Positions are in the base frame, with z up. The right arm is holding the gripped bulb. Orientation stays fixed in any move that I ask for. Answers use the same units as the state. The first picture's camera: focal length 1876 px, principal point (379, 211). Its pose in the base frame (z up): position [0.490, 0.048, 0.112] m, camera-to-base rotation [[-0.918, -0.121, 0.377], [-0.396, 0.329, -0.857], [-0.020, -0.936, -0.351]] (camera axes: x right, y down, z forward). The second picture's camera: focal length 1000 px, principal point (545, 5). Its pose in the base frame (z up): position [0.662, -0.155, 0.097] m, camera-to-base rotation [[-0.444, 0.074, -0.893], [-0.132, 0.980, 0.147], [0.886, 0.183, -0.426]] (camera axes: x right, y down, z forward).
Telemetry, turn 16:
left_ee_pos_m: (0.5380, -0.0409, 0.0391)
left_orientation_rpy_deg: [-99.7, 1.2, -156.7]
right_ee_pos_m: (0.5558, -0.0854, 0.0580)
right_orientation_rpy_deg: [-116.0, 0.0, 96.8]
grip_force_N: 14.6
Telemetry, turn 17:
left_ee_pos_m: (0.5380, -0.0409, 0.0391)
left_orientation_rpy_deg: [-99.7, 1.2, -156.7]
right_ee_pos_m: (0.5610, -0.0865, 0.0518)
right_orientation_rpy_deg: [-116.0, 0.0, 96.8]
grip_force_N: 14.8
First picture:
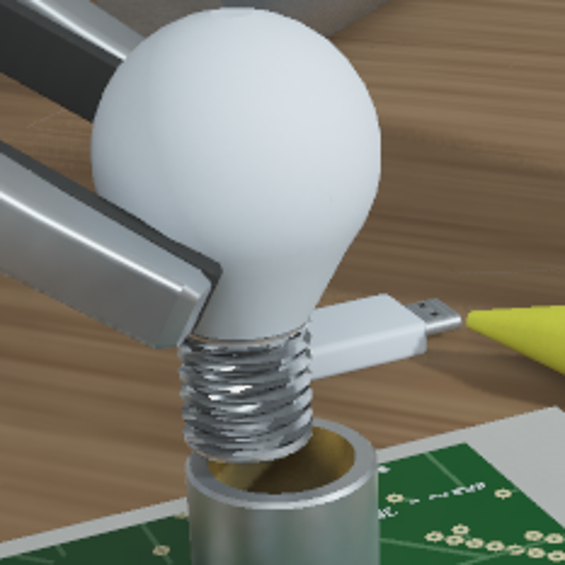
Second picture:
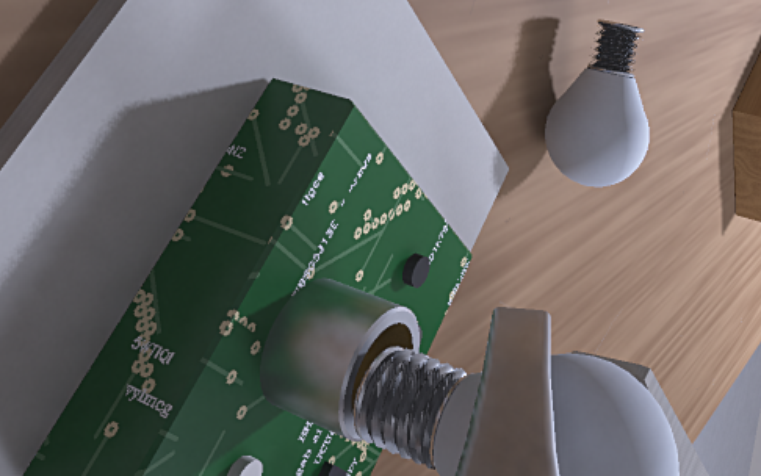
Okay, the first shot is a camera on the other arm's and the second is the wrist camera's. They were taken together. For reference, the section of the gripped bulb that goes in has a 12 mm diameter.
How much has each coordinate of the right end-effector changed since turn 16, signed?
(0.0052, -0.0011, -0.0062)
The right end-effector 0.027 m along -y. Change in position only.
(0.0000, -0.0270, 0.0000)
